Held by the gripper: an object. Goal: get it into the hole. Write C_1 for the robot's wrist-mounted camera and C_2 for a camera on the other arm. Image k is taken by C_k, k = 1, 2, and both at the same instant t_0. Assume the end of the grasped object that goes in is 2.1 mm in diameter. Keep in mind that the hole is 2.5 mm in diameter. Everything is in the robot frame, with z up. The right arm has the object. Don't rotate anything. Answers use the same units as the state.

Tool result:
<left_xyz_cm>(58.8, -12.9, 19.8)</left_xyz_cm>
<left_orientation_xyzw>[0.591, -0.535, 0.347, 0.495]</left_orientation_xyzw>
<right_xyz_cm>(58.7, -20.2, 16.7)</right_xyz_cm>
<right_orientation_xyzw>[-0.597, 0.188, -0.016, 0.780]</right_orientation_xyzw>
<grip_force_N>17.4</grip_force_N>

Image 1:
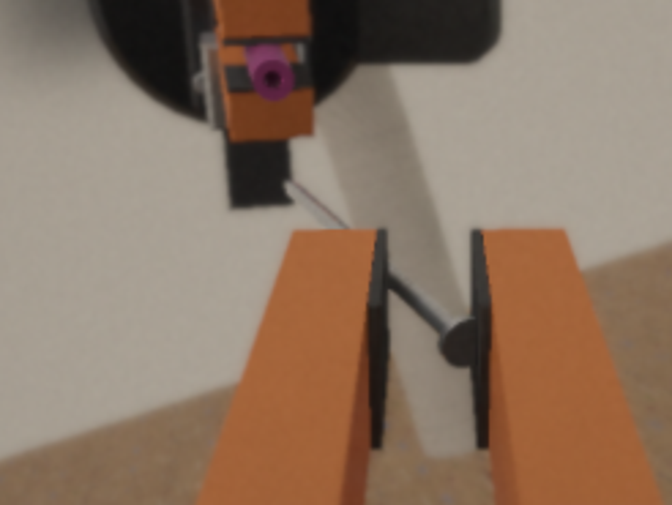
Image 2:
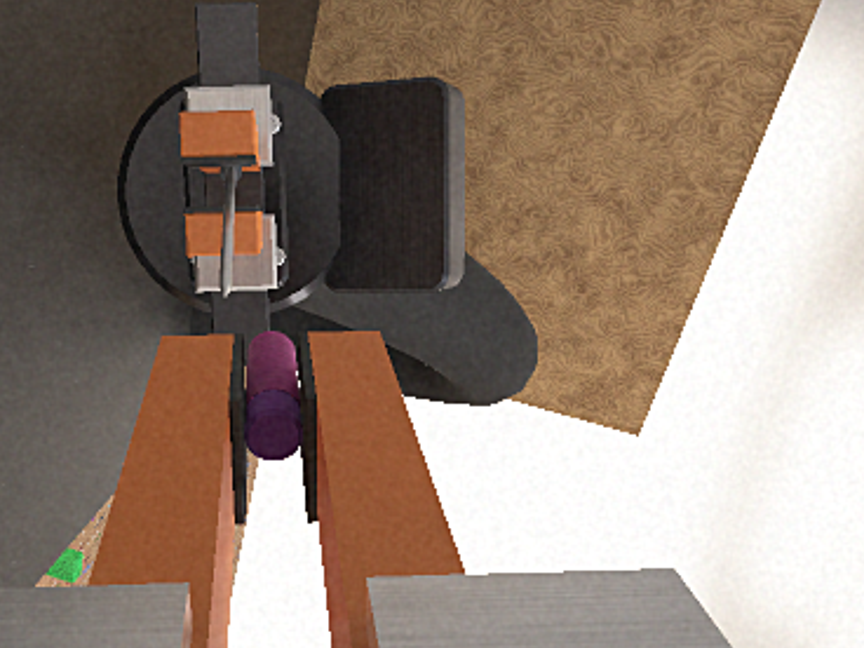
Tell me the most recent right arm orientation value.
[-0.597, 0.188, -0.016, 0.780]

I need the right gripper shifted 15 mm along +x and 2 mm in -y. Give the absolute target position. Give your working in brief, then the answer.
Now at (58.7, -20.2, 16.7)
Move by (1.5, -0.2, 0.0)
x: 58.7 + 1.5 = 60.2
y: -20.2 - 0.2 = -20.4
z: 16.7 + 0.0 = 16.7
Final answer: (60.2, -20.4, 16.7)
